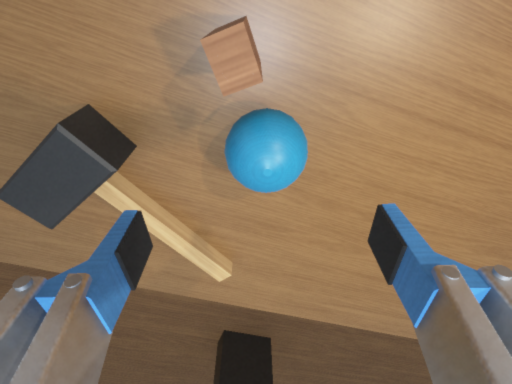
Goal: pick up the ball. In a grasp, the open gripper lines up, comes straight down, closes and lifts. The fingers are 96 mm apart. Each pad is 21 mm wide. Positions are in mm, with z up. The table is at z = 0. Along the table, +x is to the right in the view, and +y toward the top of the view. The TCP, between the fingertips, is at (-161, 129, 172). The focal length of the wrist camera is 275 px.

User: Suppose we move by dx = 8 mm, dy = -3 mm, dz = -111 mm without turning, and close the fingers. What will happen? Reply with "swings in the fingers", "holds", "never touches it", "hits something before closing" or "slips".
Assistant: slips

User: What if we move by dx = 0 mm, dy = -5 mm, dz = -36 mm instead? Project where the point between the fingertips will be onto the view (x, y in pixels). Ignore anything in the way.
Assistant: (258, 188)

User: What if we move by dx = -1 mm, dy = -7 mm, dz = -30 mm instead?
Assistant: (256, 197)

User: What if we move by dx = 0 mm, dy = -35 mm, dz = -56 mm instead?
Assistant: (257, 208)

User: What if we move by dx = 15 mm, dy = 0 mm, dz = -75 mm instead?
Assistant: (279, 148)
